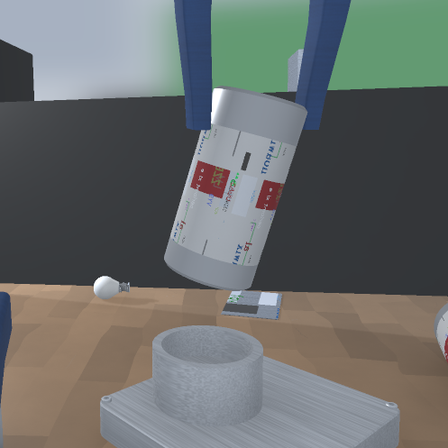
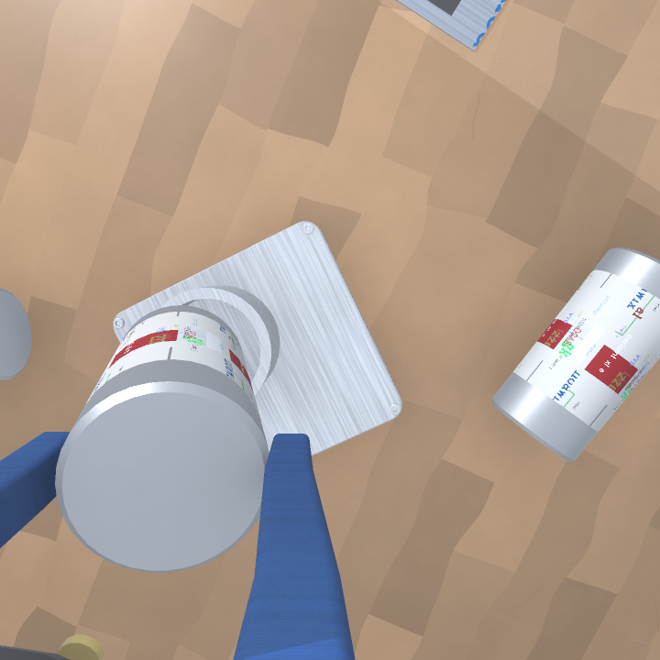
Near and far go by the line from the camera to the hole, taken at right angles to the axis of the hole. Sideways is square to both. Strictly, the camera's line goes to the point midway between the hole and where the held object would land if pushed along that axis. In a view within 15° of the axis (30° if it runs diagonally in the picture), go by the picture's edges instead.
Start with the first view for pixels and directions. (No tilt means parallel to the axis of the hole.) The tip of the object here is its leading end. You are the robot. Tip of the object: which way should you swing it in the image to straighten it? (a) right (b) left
a
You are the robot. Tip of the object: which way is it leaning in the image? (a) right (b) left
b
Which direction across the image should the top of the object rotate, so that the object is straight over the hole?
Left
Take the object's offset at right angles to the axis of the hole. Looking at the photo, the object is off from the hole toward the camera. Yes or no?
No
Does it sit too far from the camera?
Yes.
